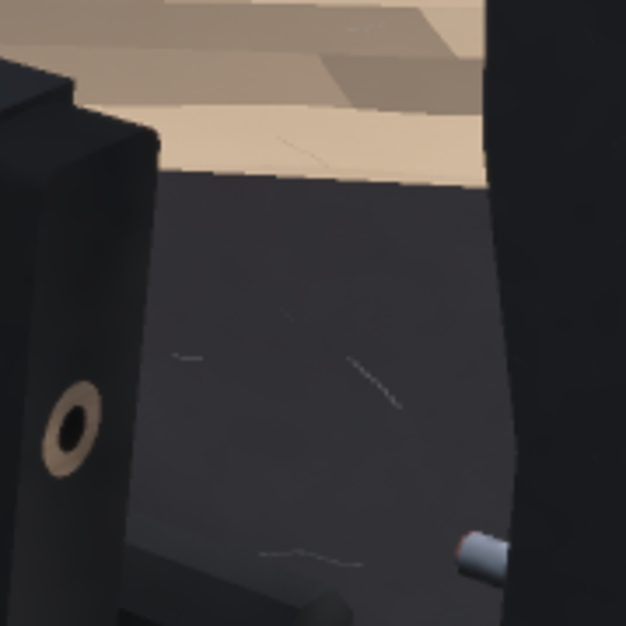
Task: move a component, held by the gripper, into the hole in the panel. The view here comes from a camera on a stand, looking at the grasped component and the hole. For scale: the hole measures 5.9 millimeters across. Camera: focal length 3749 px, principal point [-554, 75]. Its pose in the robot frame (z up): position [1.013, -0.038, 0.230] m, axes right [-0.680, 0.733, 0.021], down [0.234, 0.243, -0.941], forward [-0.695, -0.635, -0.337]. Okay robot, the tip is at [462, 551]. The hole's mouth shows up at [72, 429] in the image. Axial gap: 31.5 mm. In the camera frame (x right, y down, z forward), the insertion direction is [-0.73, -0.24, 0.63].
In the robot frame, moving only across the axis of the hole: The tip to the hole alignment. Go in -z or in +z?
+z

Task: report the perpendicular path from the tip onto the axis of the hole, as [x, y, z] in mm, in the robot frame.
[39.0, 0.0, 18.5]

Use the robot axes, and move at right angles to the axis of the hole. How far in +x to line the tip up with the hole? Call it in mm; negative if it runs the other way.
39.0

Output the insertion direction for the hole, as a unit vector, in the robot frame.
[0.00, -1.00, 0.00]

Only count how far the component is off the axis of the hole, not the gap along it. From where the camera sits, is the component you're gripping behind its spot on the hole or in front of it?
Behind

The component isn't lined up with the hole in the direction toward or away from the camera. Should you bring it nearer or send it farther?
Nearer

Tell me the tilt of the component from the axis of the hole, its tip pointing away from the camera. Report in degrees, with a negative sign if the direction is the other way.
0.0
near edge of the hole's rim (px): [60, 424]
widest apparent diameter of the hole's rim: 50 px
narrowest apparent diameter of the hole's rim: 24 px
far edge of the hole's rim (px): [83, 433]
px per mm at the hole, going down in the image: 8.6
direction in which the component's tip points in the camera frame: [-0.73, -0.24, 0.63]
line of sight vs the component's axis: 67.2°
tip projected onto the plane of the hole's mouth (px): [235, 470]
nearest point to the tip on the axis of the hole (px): [309, 514]
